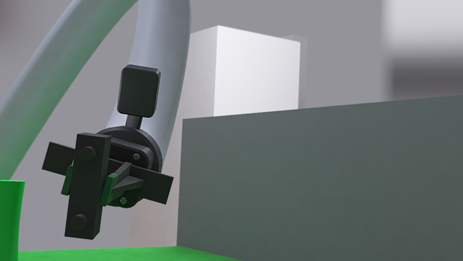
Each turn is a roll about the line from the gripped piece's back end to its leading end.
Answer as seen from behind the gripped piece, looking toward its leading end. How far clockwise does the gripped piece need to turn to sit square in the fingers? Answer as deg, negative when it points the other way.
-9
